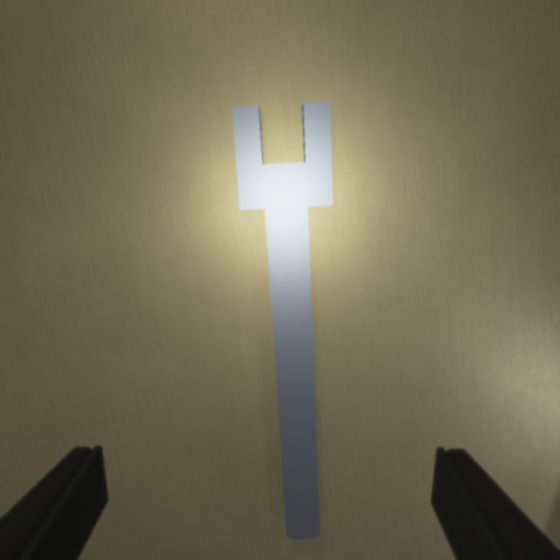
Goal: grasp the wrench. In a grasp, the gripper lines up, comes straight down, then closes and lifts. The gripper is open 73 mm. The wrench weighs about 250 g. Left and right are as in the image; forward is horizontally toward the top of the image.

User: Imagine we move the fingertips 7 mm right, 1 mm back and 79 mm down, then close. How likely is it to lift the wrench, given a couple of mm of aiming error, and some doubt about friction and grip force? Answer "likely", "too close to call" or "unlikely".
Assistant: too close to call

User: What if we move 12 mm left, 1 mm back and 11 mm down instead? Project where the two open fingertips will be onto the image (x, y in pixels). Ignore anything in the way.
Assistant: (77, 447) and (370, 448)

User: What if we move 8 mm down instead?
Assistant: (119, 450) and (421, 452)

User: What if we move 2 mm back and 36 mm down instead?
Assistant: (153, 396) and (391, 397)
